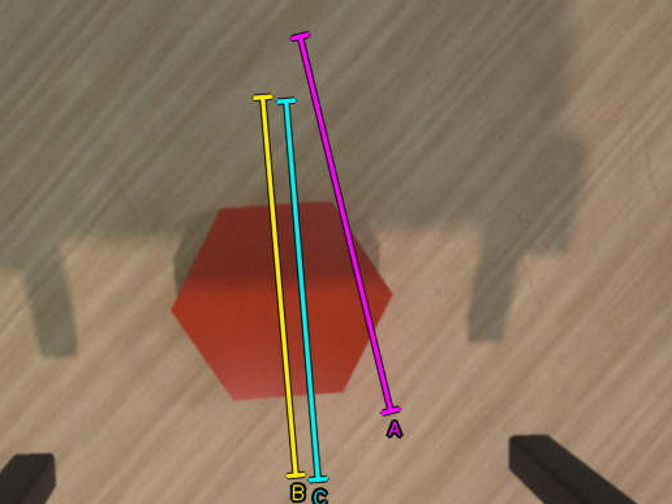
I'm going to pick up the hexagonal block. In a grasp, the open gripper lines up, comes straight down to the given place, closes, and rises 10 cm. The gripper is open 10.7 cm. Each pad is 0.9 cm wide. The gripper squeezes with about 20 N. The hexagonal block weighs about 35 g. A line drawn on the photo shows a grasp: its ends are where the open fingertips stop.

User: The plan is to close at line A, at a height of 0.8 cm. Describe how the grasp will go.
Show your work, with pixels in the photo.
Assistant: Open fingertips: (300, 36) and (390, 411)
Way in: clear.
The fingers overlap it by 1.0 cm from their tips.
They meet a corner or a slope.
That's too steep for friction to hold.
Answer: It slips out as the fingers close.
